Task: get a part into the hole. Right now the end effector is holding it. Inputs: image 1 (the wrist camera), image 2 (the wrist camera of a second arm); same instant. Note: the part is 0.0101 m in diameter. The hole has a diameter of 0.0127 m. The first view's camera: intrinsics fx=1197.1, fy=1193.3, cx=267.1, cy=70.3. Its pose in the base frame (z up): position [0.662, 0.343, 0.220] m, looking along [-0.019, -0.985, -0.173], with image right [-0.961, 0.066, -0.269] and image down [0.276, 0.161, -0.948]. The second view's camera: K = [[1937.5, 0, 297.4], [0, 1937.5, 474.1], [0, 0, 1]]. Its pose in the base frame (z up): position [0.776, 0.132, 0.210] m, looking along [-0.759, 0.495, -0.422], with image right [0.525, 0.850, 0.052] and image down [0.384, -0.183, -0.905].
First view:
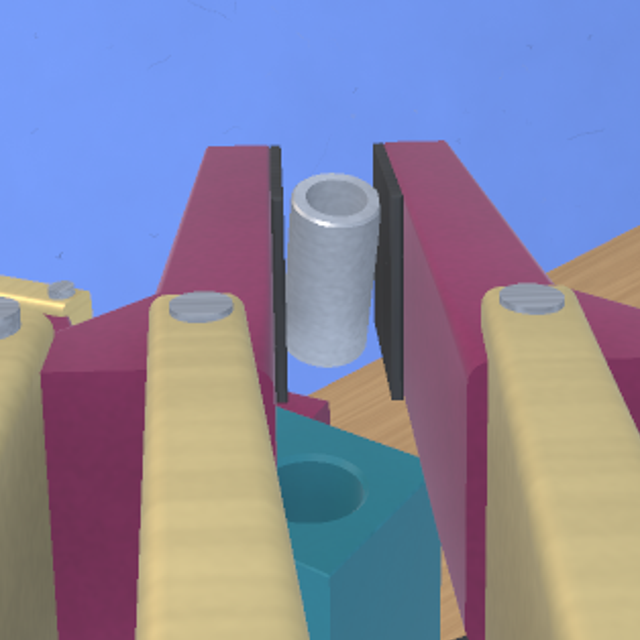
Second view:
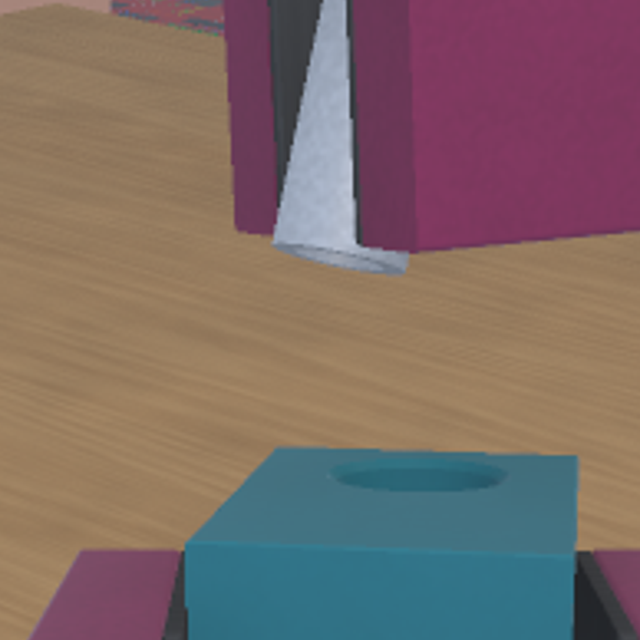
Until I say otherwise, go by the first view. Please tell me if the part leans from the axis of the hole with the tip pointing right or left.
left
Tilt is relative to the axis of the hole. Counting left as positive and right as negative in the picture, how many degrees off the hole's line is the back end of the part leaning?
-5°
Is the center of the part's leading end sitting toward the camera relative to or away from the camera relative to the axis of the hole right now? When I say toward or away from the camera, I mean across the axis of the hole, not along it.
away
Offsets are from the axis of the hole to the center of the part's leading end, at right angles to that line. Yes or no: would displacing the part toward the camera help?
Yes
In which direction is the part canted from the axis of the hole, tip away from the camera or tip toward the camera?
away
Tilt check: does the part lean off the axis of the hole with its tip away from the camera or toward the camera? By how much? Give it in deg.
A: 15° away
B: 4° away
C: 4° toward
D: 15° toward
A
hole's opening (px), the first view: (309, 486)
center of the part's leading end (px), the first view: (324, 337)
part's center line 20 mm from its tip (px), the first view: (336, 201)
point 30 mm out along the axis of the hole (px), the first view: (304, 251)
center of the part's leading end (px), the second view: (338, 259)
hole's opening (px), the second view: (418, 474)
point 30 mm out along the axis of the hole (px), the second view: (425, 72)
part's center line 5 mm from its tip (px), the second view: (352, 193)
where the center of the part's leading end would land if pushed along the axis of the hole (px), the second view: (336, 475)
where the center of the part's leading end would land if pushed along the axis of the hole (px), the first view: (326, 458)
